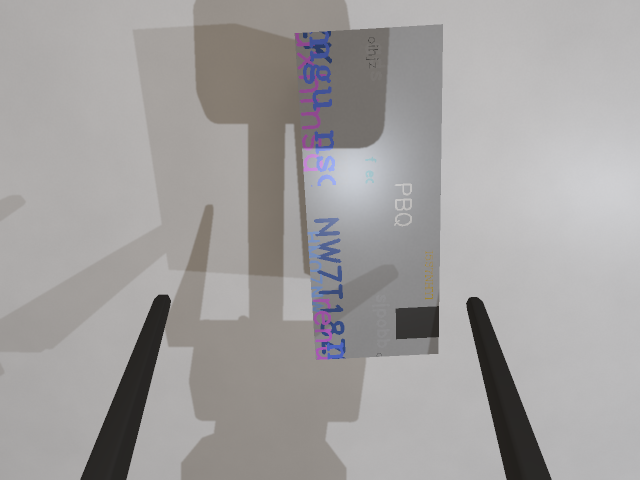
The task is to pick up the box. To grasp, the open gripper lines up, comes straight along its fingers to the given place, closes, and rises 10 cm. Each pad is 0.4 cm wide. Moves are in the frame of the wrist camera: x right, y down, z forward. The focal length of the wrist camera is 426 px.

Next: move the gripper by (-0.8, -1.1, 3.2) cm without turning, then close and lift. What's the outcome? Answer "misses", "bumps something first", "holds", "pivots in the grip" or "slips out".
bumps something first

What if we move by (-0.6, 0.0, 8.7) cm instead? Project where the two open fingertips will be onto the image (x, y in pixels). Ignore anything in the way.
(222, 272) and (391, 274)

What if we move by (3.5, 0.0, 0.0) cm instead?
(301, 297) and (598, 300)
